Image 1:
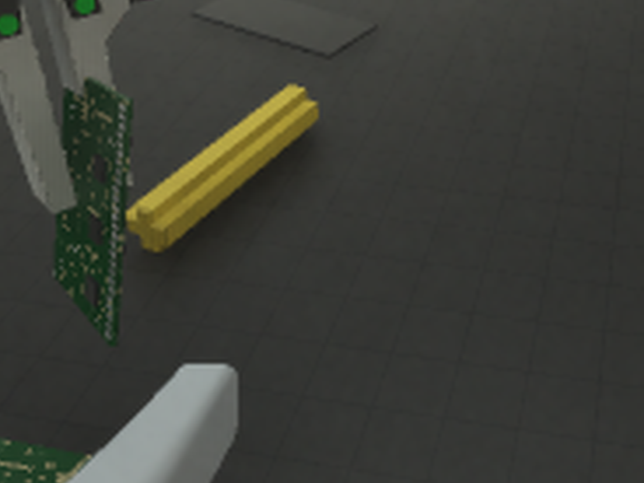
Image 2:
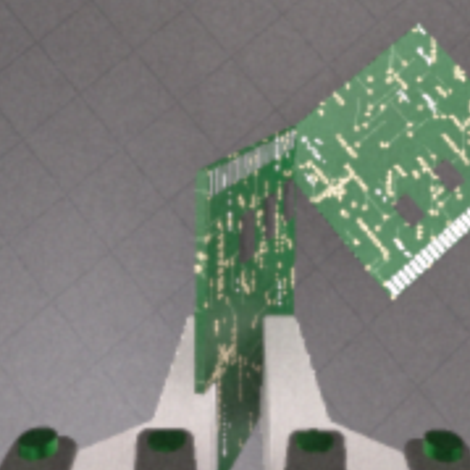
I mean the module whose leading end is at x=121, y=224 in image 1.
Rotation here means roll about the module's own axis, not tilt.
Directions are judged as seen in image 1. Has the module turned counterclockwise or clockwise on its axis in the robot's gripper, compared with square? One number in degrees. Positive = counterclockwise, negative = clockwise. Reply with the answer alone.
-17
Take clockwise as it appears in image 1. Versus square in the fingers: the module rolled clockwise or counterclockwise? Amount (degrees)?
17° clockwise
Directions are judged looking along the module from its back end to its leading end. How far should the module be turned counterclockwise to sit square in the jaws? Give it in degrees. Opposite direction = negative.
-17
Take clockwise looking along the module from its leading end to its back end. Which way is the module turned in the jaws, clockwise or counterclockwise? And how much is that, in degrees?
17° clockwise
